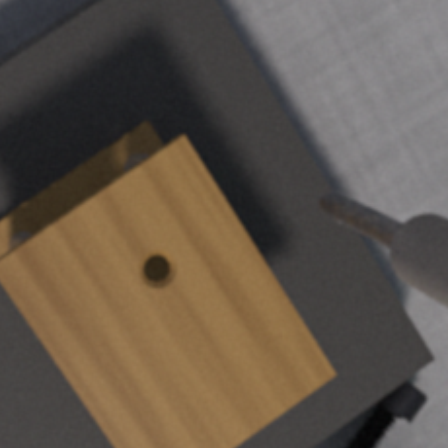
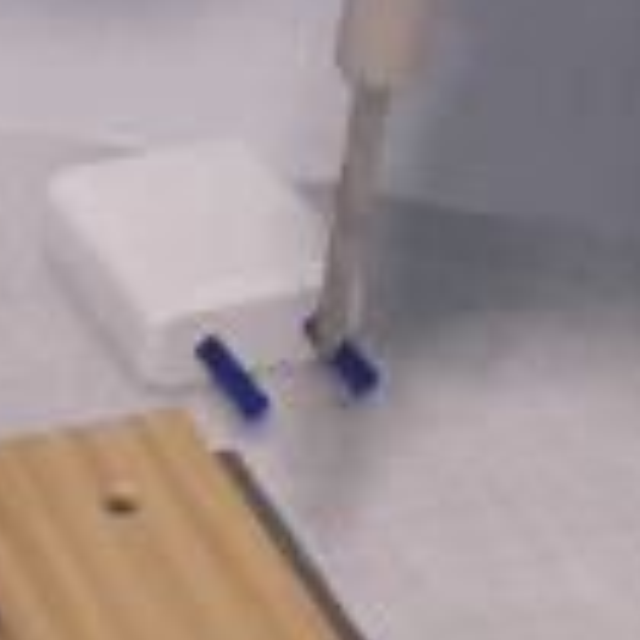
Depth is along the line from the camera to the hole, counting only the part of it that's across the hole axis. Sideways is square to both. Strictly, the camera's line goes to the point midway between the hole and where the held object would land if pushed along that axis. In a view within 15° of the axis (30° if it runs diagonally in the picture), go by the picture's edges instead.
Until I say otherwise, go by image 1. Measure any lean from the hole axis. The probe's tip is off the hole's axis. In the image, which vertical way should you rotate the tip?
Down

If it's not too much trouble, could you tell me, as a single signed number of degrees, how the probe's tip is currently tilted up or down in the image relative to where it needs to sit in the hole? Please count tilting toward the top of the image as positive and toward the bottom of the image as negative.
+2°

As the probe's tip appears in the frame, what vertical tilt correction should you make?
Tip tilted down

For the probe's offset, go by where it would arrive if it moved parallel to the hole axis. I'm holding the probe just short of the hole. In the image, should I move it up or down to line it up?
down

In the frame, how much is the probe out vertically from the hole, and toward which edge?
20.4 mm, toward the top edge

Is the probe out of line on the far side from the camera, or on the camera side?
On the far side from the camera, 10.8 mm.

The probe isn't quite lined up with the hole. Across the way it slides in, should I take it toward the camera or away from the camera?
toward

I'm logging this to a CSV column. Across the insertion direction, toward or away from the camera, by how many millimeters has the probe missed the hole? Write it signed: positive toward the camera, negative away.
-10.8
